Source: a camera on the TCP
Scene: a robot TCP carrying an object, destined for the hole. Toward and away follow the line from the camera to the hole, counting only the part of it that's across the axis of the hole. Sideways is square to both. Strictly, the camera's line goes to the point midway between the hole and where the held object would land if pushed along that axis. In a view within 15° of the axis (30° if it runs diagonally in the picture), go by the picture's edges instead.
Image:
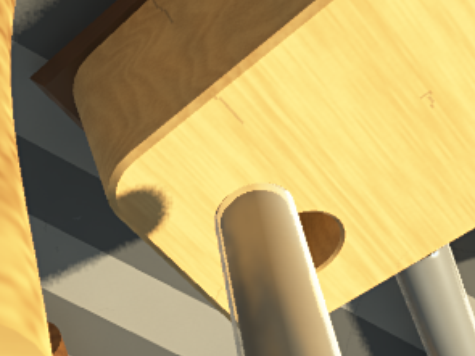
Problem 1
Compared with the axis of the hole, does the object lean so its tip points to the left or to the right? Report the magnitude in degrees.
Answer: right, 7°
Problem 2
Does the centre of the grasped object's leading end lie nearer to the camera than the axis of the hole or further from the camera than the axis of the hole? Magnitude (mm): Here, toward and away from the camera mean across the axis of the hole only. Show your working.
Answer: Tip at (252, 211), hole at (296, 248)
Gap along the axis ≈ 13.5 mm
Pushed straight in, it lands at (228, 168)
Its miss has a component of 102.4 px nearer to the camera
Scale that way ≈ 4.71 px/mm
Offset = 102.4 / 4.71 = 21.7 mm
So: nearer, 21.7 mm
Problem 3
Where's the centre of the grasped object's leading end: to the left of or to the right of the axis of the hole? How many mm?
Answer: left, 2.7 mm
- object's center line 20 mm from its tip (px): (270, 286)
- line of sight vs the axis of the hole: 40°
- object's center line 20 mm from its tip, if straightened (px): (294, 289)
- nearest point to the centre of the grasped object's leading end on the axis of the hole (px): (322, 294)
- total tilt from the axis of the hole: 9°
